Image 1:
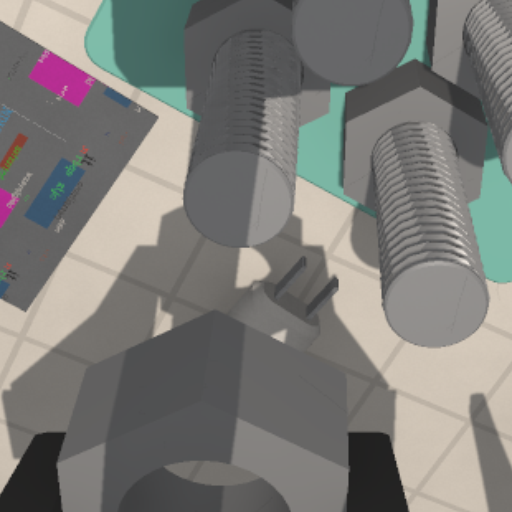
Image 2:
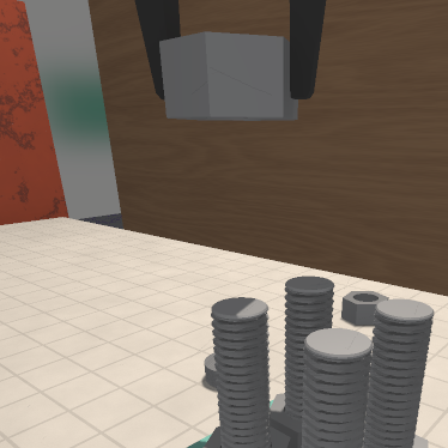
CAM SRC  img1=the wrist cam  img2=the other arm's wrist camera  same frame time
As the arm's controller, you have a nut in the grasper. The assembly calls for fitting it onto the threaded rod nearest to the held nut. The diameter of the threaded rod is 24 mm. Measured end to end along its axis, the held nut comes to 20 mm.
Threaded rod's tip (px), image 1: [238, 202]
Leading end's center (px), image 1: [218, 427]
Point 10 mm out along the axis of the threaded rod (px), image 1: [234, 227]
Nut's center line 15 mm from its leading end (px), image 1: [208, 498]
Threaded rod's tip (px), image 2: [239, 306]
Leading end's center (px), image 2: [234, 119]
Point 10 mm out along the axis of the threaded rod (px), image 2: [238, 282]
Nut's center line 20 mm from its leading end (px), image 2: [231, 47]
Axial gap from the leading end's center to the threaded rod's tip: 66.8 mm
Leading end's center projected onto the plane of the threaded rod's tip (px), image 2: [242, 308]
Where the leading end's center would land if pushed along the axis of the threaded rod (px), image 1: [247, 210]

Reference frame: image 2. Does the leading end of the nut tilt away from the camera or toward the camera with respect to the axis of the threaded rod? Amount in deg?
0 deg

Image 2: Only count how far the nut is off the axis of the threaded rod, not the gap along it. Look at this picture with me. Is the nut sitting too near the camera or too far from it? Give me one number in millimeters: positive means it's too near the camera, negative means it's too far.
+2.5 mm

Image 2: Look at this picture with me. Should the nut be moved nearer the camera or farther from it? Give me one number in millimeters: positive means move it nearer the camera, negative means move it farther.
-2.5 mm
